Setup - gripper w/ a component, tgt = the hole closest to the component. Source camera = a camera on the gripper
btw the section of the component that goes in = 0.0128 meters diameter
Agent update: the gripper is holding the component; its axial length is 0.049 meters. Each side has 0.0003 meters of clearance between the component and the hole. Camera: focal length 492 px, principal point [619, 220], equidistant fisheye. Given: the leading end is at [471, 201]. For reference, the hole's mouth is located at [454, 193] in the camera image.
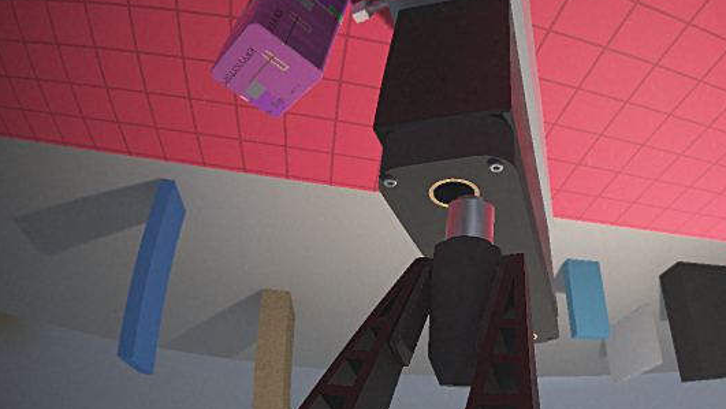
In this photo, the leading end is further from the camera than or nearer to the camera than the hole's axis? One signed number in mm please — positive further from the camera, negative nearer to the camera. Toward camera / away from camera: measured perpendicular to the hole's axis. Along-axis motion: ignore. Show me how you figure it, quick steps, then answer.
Leading end at [471, 201], hole at [454, 193]
Gap along the axis ≈ 13.4 mm
Pushed straight in, it lands at [471, 162]
Its miss has a component of 31.0 px nearer to the camera
Scale that way ≈ 1.94 px/mm
Offset = 31.0 / 1.94 = 16.0 mm
Final answer: -16.0

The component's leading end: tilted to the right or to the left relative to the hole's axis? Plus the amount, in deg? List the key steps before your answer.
Leading end at [471, 201]
30 mm back along its center line: [465, 310]
If it were straight, that would be at [474, 305]
The difference has a component of 9.3 px to the left
At about 3.97 px/mm, that's 9.3 / 3.97 = 2.3 mm
Its tail end leans asin(2.3 / 30) = 4° that way, so its leading end points to the right
Final answer: 4 degrees right

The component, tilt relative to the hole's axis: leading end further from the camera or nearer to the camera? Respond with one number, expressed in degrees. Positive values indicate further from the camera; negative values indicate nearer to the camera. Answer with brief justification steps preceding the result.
If it were straight, the component would be seen about 57° from end-on
It's seen about 66° from end-on
Its tail end leans 66 - 57 = 9° further from the camera, so its leading end points nearer to the camera
Final answer: -9

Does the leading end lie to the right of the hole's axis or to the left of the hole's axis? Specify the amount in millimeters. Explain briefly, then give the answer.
Leading end at [471, 201], hole at [454, 193]
Gap along the axis ≈ 13.4 mm
Pushed straight in, it lands at [471, 162]
Its miss has a component of 17.1 px to the right
Scale that way ≈ 3.28 px/mm
Offset = 17.1 / 3.28 = 5.2 mm
Final answer: 5.2 mm right
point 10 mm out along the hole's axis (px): [453, 221]
